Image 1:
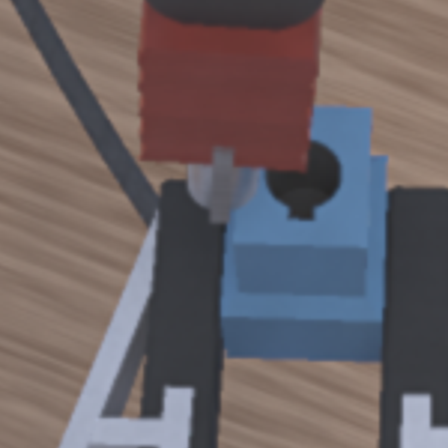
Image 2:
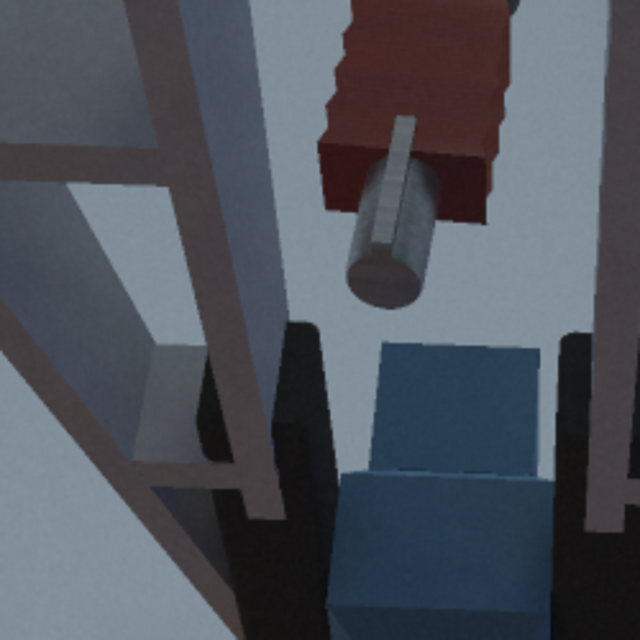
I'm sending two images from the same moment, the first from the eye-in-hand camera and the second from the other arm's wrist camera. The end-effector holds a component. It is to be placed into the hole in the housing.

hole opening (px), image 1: (303, 174)
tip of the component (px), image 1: (222, 180)
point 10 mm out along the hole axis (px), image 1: (301, 119)
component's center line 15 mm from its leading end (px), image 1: (227, 92)
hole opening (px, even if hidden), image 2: (463, 404)
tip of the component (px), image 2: (383, 283)
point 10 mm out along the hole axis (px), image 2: (471, 298)
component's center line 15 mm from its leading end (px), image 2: (413, 133)
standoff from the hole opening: 7 mm
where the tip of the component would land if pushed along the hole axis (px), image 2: (375, 362)
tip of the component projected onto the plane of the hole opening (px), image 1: (227, 218)
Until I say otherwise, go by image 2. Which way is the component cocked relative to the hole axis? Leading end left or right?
left
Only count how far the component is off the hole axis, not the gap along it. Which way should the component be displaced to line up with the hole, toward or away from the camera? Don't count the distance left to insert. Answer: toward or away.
away
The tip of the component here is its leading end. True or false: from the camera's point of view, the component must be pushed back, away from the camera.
True
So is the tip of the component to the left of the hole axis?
yes
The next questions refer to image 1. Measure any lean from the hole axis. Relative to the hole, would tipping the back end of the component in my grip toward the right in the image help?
No
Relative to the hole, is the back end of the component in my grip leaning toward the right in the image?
Yes
